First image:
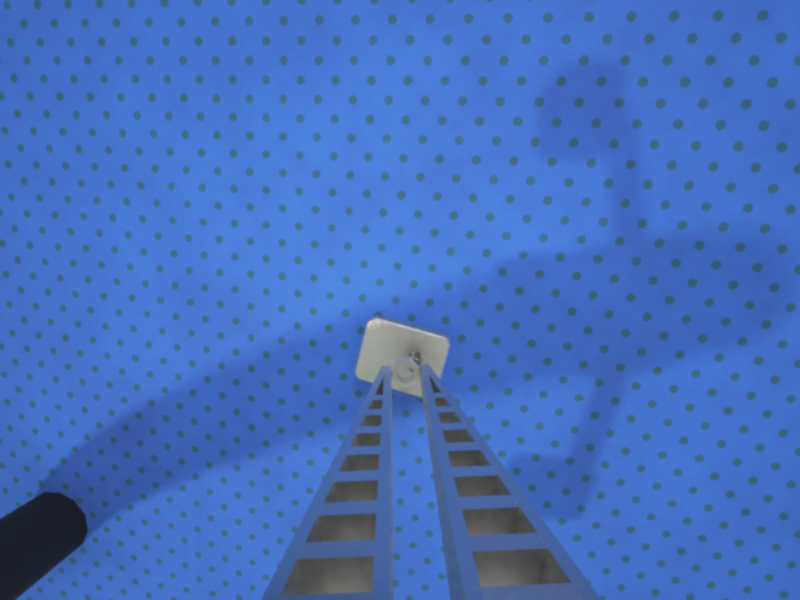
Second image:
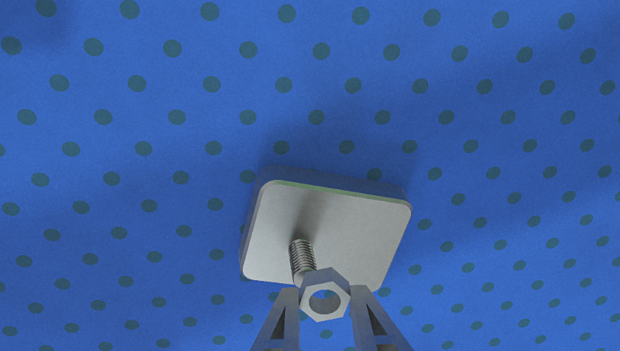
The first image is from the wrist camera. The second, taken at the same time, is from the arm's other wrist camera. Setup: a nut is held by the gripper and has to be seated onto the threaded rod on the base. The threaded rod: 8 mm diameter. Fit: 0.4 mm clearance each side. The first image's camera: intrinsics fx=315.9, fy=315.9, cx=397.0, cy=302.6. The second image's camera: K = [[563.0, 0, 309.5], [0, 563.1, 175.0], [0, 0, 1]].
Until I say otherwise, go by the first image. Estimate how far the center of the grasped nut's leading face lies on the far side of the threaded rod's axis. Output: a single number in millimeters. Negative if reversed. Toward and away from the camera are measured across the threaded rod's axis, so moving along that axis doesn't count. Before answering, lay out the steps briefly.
The first image: leading end at (405, 369), threaded rod at (414, 365)
The second image: leading end at (323, 286), threaded rod at (306, 279)
Let g be the gap along the axis, d the offset away from the first image's camera, and s the offset to the right in the first image
s ≈ -4.3 mm
In the first image it looks 2.5 mm out along the axis: 0.32 g + 0.95 d + 0.04 s = 2.5
In the second image it looks 3.0 mm out along the axis: 0.67 g - 0.71 d - 0.22 s = 3.0
Solving: g = 4.5 mm, d = 1.3 mm
=> 1.3
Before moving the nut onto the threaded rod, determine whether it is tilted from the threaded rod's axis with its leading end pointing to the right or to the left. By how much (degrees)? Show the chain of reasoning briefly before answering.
Leading end at (405, 369)
10 mm back along its center line: (406, 377)
If it were straight, that would be at (403, 376)
The difference has a component of 2.5 px to the right
At about 2.08 px/mm, that's 2.5 / 2.08 = 1.2 mm
Its tail end leans asin(1.2 / 10) = 7° that way, so its leading end points to the left
=> 7° left
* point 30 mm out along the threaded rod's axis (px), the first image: (411, 388)
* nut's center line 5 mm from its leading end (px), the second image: (324, 297)
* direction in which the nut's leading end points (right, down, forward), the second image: [-0.02, -0.46, 0.89]
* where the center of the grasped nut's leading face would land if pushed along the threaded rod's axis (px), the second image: (321, 276)
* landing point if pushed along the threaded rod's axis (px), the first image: (405, 366)
